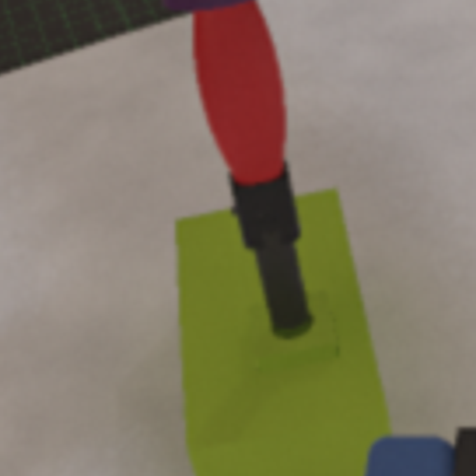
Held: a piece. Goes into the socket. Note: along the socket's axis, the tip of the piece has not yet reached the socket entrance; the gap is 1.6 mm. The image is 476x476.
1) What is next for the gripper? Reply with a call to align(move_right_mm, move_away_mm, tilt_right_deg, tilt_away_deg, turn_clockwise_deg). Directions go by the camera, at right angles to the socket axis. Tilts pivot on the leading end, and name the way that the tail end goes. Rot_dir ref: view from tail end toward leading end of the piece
align(0.1, 0.0, 0, 0, 0)
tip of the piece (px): (289,316)
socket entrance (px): (291,323)
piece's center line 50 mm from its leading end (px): (233,51)
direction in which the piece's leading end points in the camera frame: [0.05, 0.69, 0.72]
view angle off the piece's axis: 50°
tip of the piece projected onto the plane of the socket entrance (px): (291,323)
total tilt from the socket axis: 0°
